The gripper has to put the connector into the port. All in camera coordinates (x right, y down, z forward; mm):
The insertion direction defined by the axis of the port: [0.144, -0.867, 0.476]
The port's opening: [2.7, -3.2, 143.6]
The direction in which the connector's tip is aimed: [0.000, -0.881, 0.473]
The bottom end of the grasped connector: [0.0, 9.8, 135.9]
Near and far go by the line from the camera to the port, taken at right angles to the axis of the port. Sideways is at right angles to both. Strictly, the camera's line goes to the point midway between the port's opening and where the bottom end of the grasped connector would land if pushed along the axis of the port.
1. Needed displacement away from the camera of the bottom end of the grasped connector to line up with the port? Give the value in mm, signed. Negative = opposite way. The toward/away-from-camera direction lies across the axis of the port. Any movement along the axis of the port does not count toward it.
0
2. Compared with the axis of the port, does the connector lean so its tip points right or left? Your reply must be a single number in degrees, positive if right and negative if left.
-8
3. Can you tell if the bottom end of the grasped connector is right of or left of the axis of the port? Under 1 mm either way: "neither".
neither
